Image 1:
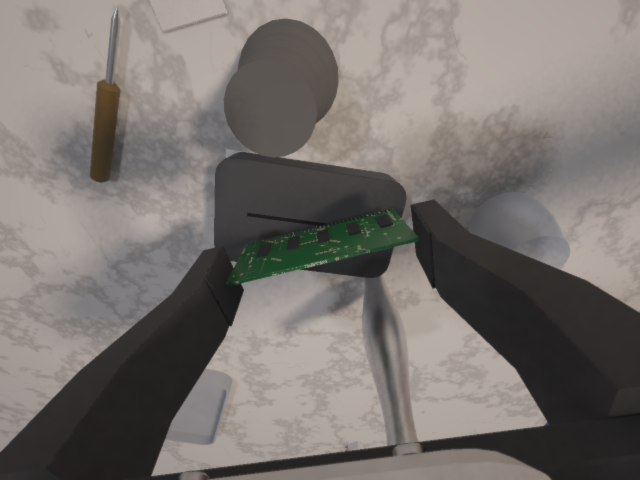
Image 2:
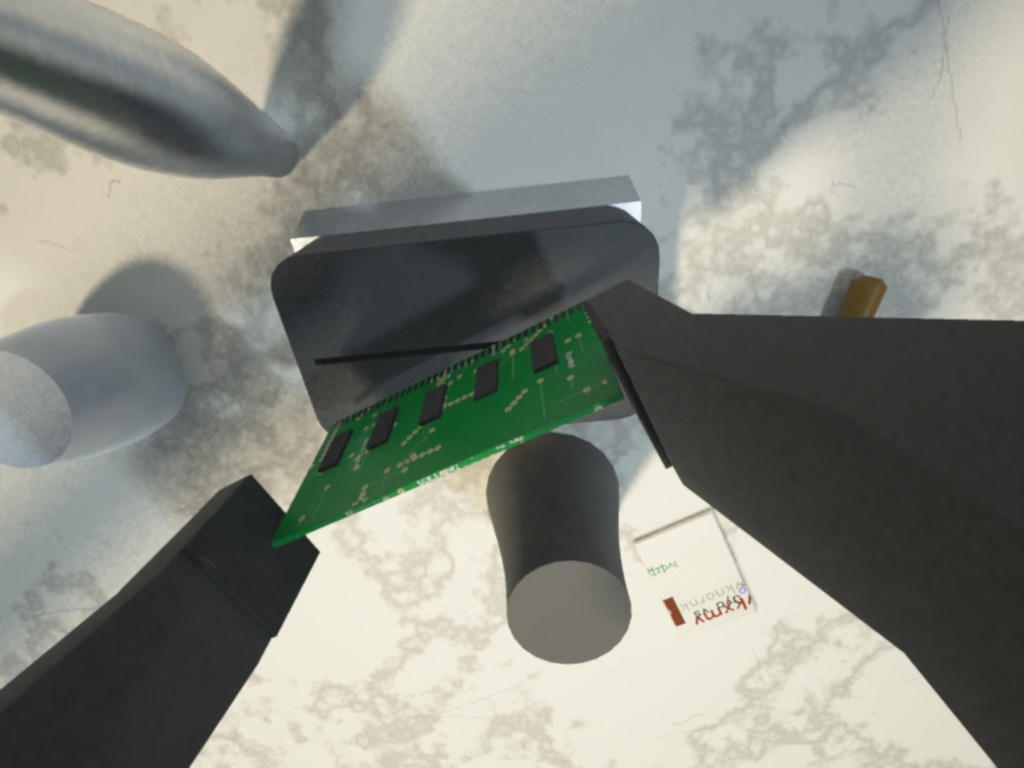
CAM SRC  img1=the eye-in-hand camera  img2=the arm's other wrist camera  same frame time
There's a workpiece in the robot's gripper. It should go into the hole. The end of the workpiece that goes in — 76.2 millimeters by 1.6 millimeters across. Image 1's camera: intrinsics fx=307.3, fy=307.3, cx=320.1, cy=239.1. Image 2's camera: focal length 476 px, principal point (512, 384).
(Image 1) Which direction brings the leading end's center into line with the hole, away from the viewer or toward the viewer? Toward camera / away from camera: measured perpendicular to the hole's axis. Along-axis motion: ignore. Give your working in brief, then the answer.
Image 1: leading end at (318, 227), hole at (318, 224)
Image 2: leading end at (451, 368), hole at (452, 349)
Let g be the gap along the axis, d the offset away from image 1's camera, and s the offset to the right in image 1
s ≈ -0.3 mm
In image 1 it looks 1.8 mm out along the axis: 0.35 g + 0.94 d = 1.8
In image 2 it looks 4.9 mm out along the axis: 0.44 g - 0.77 d + 0.46 s = 4.9
Solving: g = 9.0 mm, d = -1.4 mm
Answer: Away
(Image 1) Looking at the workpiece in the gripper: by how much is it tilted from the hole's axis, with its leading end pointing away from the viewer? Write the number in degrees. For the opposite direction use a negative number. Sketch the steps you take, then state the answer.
If it were straight, the workpiece would be seen about 21° from end-on
It's seen about 19° from end-on
Its rear end leans 21 - 19 = 2° toward the viewer, so its leading end points away from the viewer
Answer: 2
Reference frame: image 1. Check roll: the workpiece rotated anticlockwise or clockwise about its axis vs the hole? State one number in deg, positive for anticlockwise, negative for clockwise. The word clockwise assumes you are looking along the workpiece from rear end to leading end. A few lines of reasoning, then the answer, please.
Across its leading end, its midline runs from (249, 244) to (389, 210)
Matched to the hole, that would run from (245, 218) to (388, 236)
So it's rolled about 23° anticlockwise
Answer: 23
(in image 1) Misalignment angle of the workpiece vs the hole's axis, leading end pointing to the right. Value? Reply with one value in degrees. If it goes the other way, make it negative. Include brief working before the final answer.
Leading end at (318, 227)
30 mm back along its center line: (320, 251)
If it were straight, that would be at (319, 253)
The difference has a component of 0.9 px to the right
At about 2.4 px/mm, that's 0.9 / 2.4 = 0.4 mm
Its rear end leans asin(0.4 / 30) = 1° that way, so its leading end points to the left
Answer: -1
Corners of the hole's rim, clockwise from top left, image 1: (249, 212), (386, 231), (385, 234), (249, 216)
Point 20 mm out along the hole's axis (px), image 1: (319, 238)
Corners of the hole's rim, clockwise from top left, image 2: (317, 358), (588, 332), (588, 339), (320, 365)
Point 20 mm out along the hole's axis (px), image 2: (443, 385)
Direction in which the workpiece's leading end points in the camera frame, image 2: [-0.01, -0.53, 0.85]
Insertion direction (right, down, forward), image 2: [-0.01, -0.50, 0.87]
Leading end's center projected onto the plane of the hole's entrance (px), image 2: (454, 353)
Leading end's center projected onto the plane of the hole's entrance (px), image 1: (318, 221)
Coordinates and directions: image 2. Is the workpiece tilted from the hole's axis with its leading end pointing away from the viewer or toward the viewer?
Toward
